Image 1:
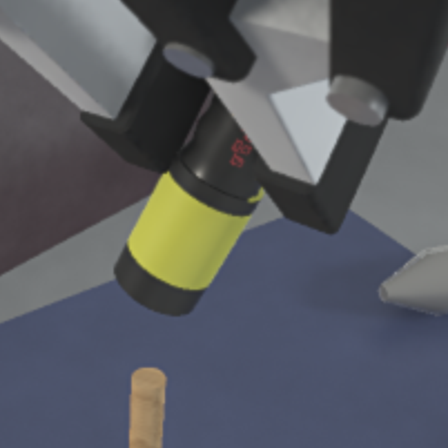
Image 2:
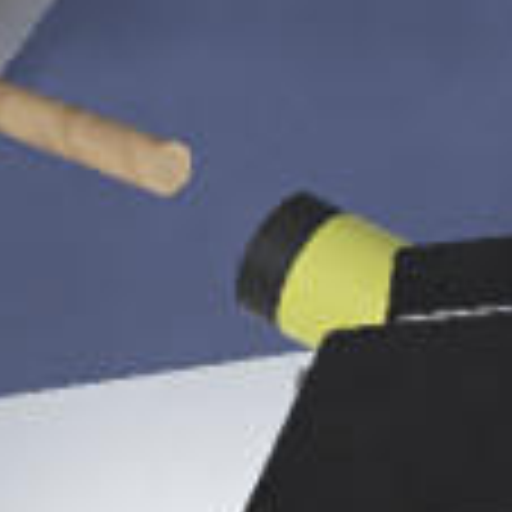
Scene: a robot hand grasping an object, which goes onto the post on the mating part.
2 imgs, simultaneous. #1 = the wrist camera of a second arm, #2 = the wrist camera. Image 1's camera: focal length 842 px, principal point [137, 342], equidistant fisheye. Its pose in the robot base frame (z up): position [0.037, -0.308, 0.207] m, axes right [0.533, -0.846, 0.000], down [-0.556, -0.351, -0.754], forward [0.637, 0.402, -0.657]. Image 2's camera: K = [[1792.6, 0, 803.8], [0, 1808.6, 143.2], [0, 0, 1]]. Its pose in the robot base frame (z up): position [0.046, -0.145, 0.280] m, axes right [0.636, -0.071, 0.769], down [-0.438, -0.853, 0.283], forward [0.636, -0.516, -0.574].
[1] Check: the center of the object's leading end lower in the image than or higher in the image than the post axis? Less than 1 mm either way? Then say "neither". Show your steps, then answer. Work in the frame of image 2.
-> Leading end at [275, 251], post at [169, 168]
Gap along the axis ≈ 22.3 mm
Pushed straight on, it lands at [148, 201]
Its miss has a component of 37.7 px toward the bottom of the picture
Scale that way ≈ 8.72 px/mm
Offset = 37.7 / 8.72 = 4.3 mm
=> Lower
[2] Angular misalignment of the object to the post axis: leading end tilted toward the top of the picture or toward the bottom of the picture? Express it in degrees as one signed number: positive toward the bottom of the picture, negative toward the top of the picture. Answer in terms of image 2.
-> -6
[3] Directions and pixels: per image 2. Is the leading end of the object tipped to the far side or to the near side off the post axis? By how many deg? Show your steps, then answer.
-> If it were straight, the object would be seen about 44° from end-on
It's seen about 66° from end-on
Its back end leans 66 - 44 = 22° to the far side, so its leading end points to the near side
=> Near side, 22°
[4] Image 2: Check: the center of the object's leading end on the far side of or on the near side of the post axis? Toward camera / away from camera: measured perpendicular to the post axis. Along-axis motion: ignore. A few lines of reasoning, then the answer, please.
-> Image 2: leading end at [275, 251], post at [169, 168]
Image 1: leading end at [154, 286], post at [148, 378]
Let g be the gap along the axis, d the offset away from image 2's camera, and s the offset downward in image 2
s ≈ 4.3 mm
In image 2 it looks 13.7 mm out along the axis: 0.64 g + 0.77 d - 0.01 s = 13.7
In image 1 it looks 0.2 mm across the axis (right is positive): 0.97 d + 0.24 s = 0.2
Solving: g = 22.5 mm, d = -0.9 mm
=> Near side
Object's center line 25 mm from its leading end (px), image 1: [227, 158]
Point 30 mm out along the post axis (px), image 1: [155, 231]
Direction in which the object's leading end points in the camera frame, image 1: [-0.42, 0.72, 0.56]
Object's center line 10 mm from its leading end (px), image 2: [352, 290]
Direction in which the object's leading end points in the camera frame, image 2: [-0.89, -0.42, 0.18]
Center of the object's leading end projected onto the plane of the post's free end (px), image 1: [149, 393]
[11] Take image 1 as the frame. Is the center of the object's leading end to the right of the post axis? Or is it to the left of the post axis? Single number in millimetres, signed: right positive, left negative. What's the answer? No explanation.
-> 0.2
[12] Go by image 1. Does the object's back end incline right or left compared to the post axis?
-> Right
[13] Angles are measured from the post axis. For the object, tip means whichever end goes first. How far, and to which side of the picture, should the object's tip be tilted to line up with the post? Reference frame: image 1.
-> 23° to the right
